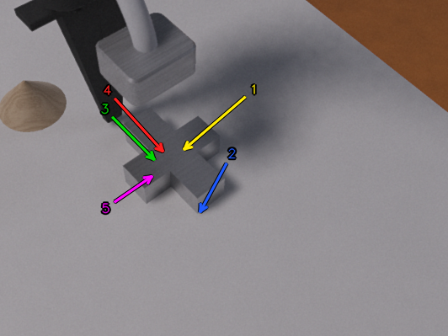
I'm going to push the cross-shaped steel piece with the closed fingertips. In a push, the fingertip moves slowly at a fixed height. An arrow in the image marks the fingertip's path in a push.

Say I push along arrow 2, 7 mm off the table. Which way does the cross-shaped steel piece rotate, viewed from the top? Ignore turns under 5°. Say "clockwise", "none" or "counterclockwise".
clockwise

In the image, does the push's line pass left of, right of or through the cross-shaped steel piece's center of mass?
Right of it

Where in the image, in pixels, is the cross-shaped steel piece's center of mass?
(172, 158)

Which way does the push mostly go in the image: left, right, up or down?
down

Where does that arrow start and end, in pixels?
From (226, 163) to (200, 211)
